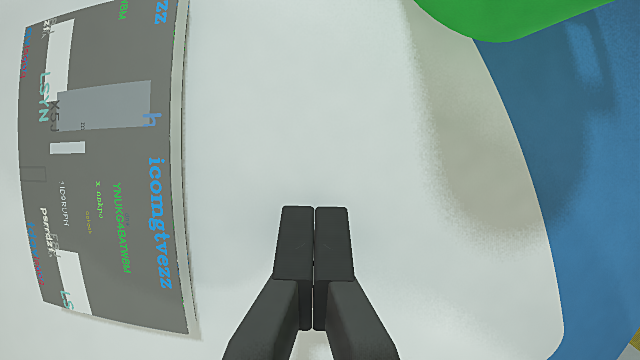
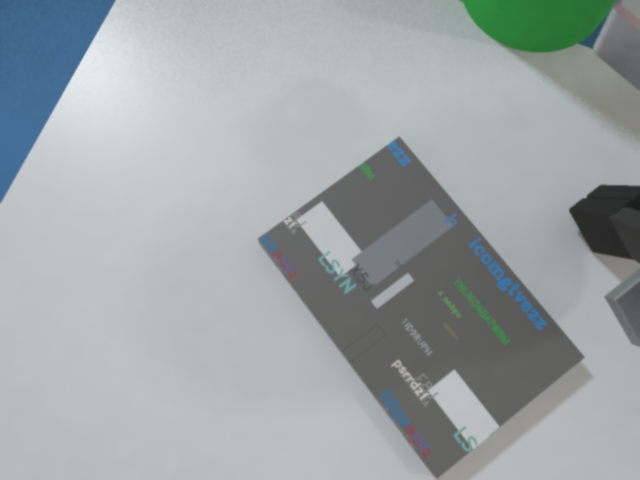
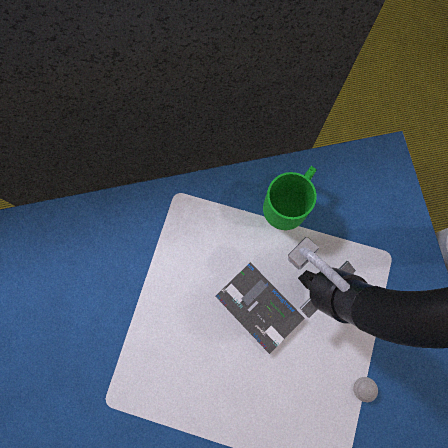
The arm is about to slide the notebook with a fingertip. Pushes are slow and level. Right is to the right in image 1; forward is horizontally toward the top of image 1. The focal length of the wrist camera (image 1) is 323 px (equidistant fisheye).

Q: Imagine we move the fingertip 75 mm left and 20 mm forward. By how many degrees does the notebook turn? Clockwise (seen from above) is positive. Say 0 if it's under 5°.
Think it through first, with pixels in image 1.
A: The push goes from (314, 235) to (122, 180).
In image 1, it goes mostly left.
The center of mass is at (88, 168).
The push's line passes through the center of mass.
Pushing left, through the center of mass, slides it with almost no turn.
Answer: 0
